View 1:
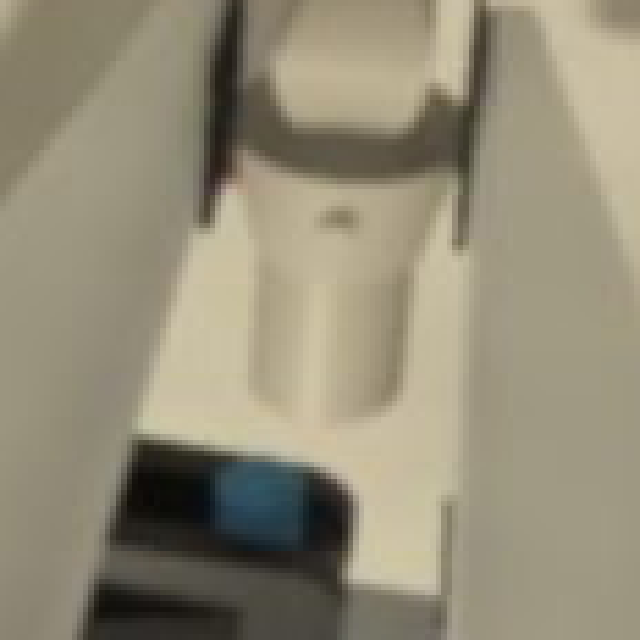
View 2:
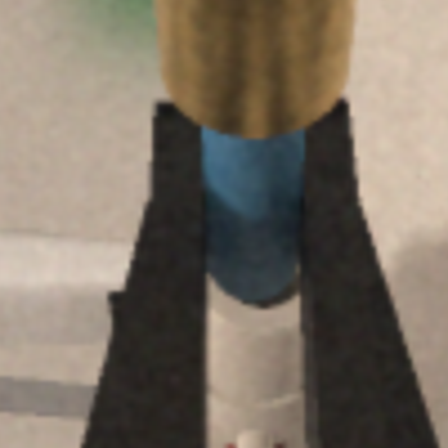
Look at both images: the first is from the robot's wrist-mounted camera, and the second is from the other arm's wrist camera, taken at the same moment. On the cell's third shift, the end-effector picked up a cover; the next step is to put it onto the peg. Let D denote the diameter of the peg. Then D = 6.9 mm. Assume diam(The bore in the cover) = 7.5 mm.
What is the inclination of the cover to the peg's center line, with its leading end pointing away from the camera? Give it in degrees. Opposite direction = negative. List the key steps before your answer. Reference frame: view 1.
If it were straight, the cover would be seen about 56° from end-on
It's seen about 54° from end-on
Its tail end leans 56 - 54 = 2° closer to the camera, so its leading end points farther from the camera
So: +2
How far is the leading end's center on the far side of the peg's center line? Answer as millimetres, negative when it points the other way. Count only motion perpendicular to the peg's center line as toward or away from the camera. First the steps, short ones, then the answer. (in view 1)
View 1: leading end at [325, 381], peg at [261, 471]
View 2: leading end at [263, 267], peg at [252, 267]
Let g be the gap along the axis, d the offset away from view 1's camera, and s the offset to the right in view 1
s ≈ 4.4 mm
In view 1 it looks 7.1 mm out along the axis: 0.81 g + 0.59 d - 0.01 s = 7.1
In view 2 it looks 0.9 mm across the axis (right is positive): 1.0 d + 0.01 s = 0.9
Solving: g = 8.2 mm, d = 0.9 mm
So: +0.9
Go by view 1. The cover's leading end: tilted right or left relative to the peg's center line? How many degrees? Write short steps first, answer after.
Leading end at [325, 381]
30 mm back along its center line: [357, 46]
If it were straight, that would be at [355, 39]
The difference has a component of 1.7 px right
At about 13.66 px/mm, that's 1.7 / 13.66 = 0.1 mm
Its tail end leans asin(0.1 / 30) = 0° that way
So: 0°
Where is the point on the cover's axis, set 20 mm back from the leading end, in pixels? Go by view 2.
[252, 368]
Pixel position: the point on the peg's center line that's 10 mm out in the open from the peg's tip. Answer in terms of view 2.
[251, 326]
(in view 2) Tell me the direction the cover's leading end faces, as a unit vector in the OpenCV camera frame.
[0.08, -0.65, -0.76]
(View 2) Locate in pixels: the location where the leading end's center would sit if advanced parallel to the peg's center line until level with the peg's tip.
[264, 217]
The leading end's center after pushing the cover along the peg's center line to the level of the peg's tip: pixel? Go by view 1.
[317, 467]
